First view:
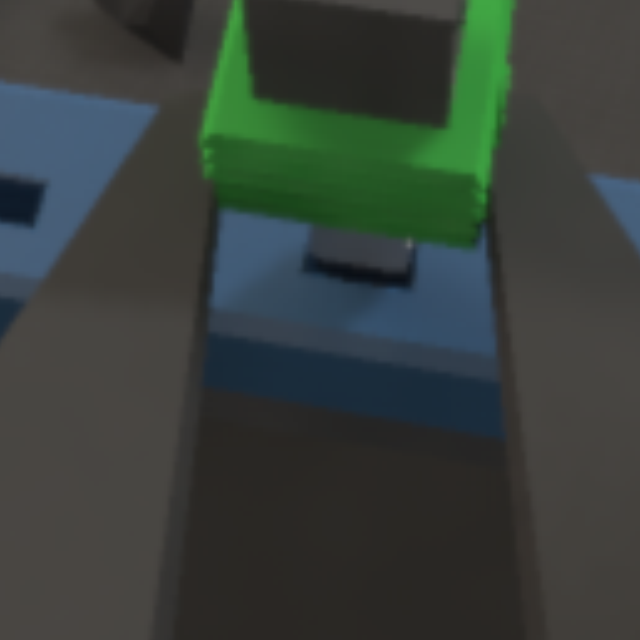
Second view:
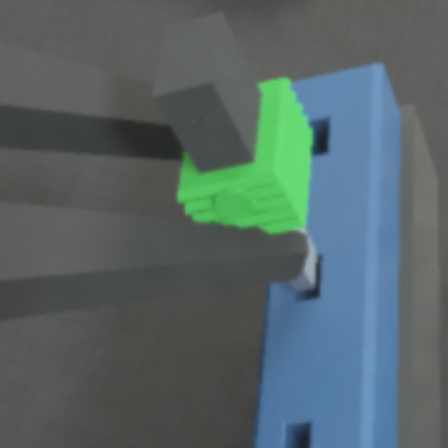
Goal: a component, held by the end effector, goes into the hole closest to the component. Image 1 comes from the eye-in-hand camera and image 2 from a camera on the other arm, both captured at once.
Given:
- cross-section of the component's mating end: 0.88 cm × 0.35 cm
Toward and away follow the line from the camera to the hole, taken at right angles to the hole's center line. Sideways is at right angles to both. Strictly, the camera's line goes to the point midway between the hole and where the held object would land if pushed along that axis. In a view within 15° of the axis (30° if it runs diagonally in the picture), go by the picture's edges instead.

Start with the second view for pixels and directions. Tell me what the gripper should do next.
It's lined up and straight, so slide it straight in.
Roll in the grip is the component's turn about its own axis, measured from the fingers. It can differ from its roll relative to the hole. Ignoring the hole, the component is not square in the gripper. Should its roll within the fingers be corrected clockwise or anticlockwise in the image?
Anticlockwise
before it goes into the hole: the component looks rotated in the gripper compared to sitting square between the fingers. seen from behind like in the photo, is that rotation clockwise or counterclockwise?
clockwise
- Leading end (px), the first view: (362, 251)
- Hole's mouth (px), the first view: (361, 257)
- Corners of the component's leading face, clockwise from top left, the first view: (327, 230), (402, 243), (397, 271), (321, 259)
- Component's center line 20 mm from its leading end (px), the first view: (361, 155)
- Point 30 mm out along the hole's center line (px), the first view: (360, 104)
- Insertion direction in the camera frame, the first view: [0.02, 0.58, 0.82]
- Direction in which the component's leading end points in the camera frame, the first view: [0.02, 0.57, 0.82]
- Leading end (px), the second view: (308, 274)
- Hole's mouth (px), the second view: (307, 277)
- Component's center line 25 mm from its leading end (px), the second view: (258, 182)
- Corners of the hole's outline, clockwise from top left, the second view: (297, 258), (320, 254), (318, 296), (294, 300)
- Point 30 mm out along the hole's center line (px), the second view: (248, 164)
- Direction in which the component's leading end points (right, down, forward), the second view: [0.32, 0.50, 0.80]
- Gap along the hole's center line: 0.8 mm
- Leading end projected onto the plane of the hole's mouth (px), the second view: (309, 276)
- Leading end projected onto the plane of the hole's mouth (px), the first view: (362, 254)
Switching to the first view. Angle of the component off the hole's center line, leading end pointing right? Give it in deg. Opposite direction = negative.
0
